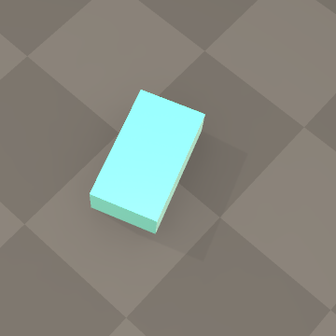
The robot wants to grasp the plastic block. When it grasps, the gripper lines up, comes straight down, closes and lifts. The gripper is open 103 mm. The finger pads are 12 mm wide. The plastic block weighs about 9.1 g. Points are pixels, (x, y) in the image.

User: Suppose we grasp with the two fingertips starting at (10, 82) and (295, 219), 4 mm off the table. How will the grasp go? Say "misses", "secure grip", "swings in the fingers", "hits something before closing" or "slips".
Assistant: secure grip
